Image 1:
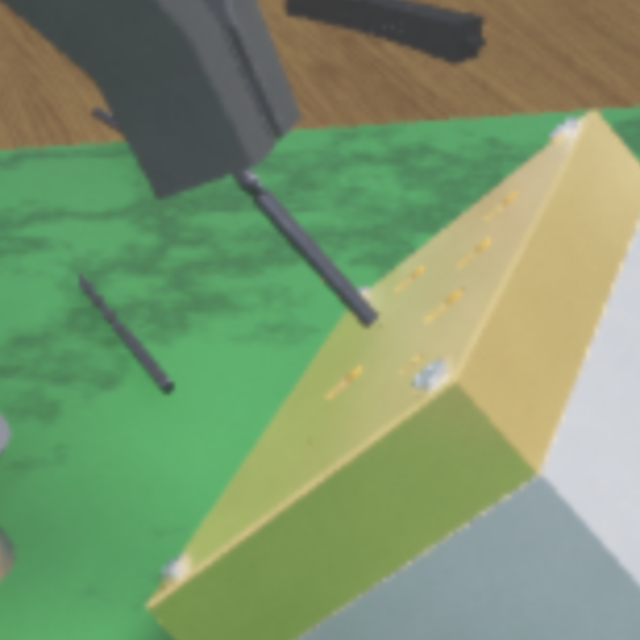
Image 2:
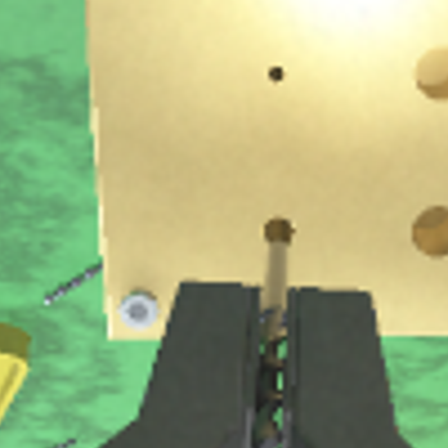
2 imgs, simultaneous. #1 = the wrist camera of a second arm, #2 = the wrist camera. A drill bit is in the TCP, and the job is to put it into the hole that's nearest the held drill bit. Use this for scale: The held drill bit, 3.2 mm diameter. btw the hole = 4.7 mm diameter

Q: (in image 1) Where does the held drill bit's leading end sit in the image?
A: x=373, y=322

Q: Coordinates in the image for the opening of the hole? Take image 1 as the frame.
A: x=410, y=364

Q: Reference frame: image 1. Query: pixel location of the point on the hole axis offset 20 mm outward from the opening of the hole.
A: x=325, y=269

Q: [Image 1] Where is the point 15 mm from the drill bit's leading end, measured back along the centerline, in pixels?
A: x=309, y=250

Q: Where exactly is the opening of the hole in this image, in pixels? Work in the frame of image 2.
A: x=279, y=232

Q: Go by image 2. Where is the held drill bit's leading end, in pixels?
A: x=278, y=250

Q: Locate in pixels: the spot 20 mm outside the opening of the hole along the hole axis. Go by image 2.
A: x=276, y=276

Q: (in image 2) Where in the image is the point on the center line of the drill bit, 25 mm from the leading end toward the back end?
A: x=274, y=315

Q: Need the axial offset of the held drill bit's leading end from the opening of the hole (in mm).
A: 8.8

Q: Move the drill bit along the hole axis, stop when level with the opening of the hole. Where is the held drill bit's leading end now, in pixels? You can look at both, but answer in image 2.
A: x=279, y=232

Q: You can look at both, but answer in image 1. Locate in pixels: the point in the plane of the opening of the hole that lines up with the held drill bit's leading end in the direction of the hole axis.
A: x=410, y=364
